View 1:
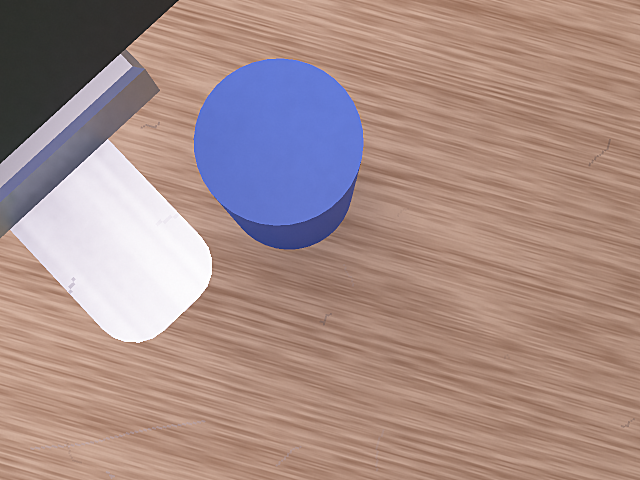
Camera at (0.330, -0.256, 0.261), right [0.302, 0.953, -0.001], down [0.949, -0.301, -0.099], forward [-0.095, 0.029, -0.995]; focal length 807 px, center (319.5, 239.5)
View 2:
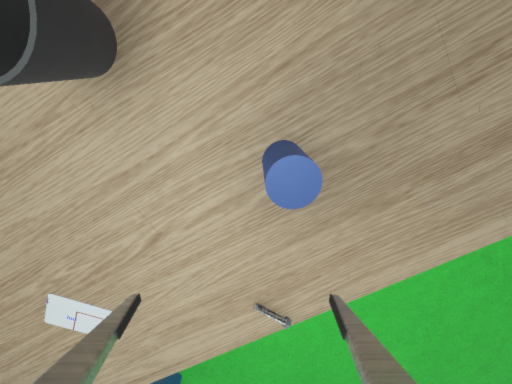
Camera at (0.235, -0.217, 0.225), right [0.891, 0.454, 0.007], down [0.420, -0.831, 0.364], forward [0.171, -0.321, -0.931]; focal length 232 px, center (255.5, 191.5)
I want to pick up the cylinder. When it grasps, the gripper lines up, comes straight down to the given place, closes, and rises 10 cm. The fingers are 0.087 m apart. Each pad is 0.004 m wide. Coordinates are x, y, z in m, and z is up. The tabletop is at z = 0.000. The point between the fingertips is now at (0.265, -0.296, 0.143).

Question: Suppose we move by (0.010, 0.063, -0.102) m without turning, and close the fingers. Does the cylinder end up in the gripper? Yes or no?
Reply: No

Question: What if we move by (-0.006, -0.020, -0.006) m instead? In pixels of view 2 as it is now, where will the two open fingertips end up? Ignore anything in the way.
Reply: (123, 310) and (295, 310)

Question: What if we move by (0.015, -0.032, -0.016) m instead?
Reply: (162, 321) and (311, 321)

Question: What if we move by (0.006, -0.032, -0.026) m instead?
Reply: (154, 302) and (296, 302)

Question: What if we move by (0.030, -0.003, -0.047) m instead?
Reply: (215, 260) and (343, 260)
